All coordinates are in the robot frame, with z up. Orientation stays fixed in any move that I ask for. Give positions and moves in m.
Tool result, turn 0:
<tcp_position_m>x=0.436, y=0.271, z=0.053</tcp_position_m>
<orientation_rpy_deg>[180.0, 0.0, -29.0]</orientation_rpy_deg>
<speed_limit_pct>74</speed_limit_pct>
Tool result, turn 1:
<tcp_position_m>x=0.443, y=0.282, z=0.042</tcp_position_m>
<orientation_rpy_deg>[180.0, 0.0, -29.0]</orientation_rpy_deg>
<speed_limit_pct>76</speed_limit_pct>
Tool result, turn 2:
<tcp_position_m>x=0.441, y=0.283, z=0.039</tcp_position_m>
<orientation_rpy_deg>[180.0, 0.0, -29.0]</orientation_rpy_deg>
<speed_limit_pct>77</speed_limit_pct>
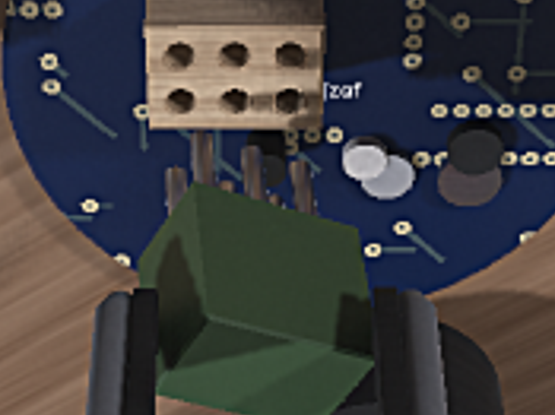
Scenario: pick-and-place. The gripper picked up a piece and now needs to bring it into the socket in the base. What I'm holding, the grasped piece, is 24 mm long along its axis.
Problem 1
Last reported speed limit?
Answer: 77%
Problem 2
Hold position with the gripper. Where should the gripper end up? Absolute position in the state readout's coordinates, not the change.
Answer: x=0.441, y=0.283, z=0.039
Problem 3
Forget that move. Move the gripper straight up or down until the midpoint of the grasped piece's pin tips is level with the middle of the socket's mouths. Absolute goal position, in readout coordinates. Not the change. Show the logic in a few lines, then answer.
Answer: Now at x=0.441, y=0.283, z=0.039
Move by x=0.000, y=0.000, z=-0.008
x: 0.441 + 0.000 = 0.441
y: 0.283 + 0.000 = 0.283
z: 0.039 - 0.008 = 0.031
=> x=0.441, y=0.283, z=0.031
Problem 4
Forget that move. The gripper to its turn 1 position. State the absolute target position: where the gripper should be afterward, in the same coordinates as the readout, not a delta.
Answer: x=0.443, y=0.282, z=0.042
